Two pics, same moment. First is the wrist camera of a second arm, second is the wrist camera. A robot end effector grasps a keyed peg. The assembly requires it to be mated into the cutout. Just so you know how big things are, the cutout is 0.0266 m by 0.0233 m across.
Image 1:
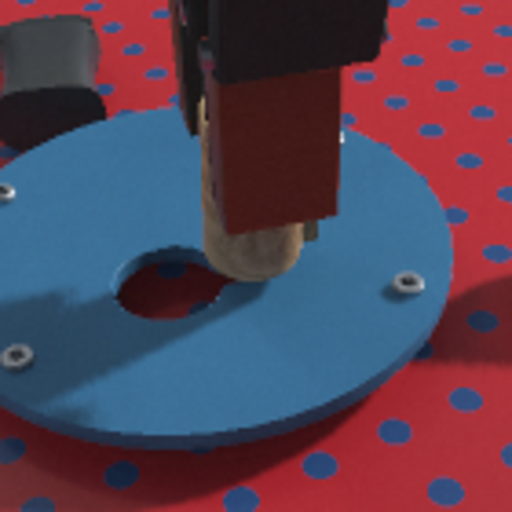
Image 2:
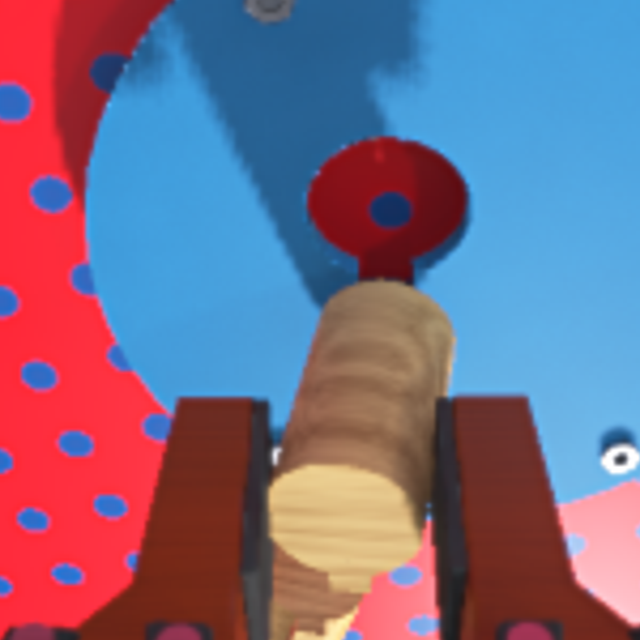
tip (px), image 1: [252, 244]
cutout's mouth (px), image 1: [168, 281]
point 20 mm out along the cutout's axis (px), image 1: [159, 204]
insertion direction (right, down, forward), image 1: [0.04, 0.77, 0.63]
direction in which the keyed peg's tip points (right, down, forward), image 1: [-0.02, 0.66, 0.75]
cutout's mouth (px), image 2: [388, 210]
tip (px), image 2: [386, 337]
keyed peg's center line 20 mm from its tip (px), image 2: [364, 429]
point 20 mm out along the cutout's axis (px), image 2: [392, 292]
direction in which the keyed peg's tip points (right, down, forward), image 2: [0.15, -0.65, 0.75]
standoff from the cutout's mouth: 5.9 mm
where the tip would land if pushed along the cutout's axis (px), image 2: [385, 313]
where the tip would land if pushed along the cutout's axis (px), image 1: [253, 265]
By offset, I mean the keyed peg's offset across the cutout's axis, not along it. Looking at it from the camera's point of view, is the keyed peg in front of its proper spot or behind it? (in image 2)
behind
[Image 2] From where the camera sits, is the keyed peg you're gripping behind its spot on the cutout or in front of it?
Behind
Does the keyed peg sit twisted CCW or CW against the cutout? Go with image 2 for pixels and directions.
It sits twisted 4° CCW.
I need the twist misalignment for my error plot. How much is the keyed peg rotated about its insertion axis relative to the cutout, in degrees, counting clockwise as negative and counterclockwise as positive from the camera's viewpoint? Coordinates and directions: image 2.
4°
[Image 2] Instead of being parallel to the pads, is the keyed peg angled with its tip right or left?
right
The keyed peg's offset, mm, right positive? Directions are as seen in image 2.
-1.0 mm
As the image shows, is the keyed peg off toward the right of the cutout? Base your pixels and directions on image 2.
No
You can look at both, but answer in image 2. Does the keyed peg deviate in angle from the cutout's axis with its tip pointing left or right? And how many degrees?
10 degrees right
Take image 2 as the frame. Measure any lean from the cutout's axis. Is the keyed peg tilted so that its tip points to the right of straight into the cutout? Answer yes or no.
yes
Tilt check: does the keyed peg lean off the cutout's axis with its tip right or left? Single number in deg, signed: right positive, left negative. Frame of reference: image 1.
-3
